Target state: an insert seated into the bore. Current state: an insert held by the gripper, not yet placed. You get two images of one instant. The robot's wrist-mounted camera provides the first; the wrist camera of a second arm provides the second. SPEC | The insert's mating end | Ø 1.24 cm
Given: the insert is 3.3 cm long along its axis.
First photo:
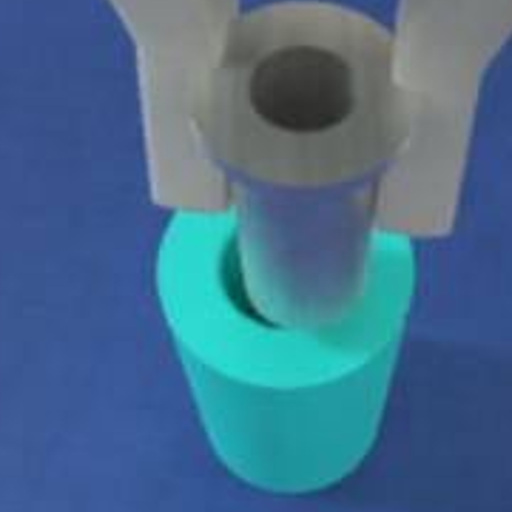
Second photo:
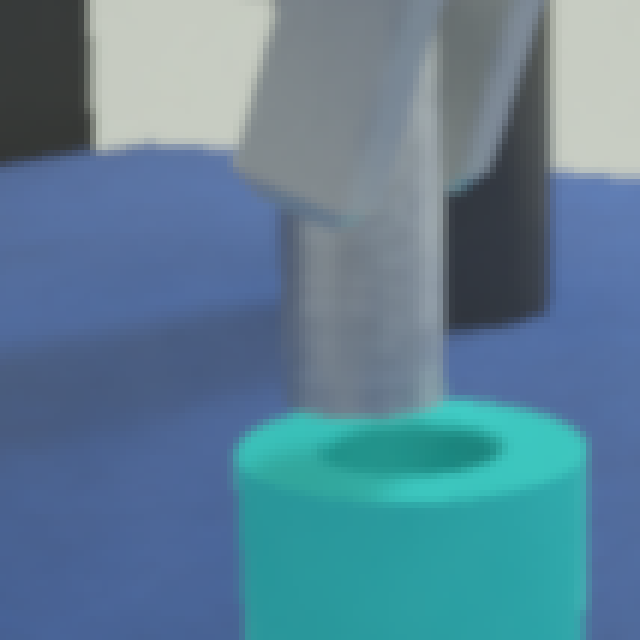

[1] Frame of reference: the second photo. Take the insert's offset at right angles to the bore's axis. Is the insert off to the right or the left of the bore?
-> It's off to the left.

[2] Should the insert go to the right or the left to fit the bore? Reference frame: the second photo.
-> It should go to the right.

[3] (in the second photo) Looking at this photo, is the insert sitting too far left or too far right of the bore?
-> It's sitting too far left.

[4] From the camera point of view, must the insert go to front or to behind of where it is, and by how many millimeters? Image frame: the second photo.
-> To behind, 1.0 mm
